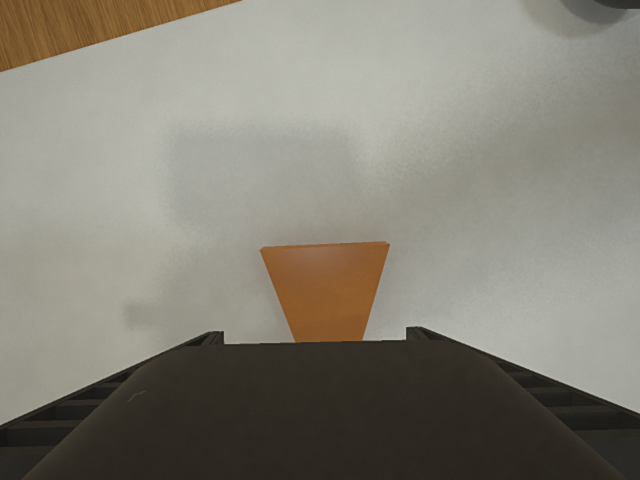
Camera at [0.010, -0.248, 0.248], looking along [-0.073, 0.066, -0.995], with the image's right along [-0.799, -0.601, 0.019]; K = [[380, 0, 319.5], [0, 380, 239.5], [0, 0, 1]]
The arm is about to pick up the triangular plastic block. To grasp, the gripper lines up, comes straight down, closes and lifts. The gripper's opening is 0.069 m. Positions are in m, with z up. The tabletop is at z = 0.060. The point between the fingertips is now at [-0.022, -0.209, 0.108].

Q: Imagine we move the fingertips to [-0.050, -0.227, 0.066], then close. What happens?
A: A finger hits the triangular plastic block on the way in.
